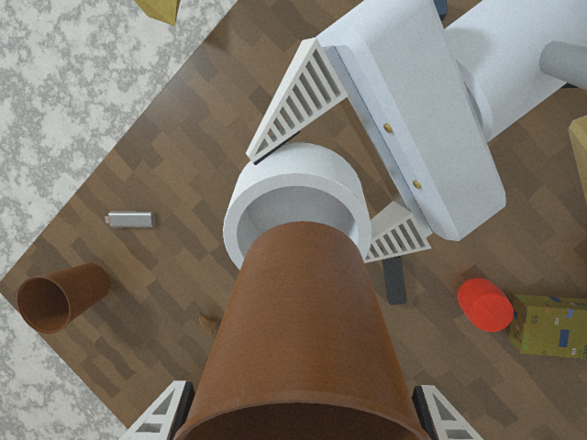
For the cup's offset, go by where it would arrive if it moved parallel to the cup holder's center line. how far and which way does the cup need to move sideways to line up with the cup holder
3.1 mm left
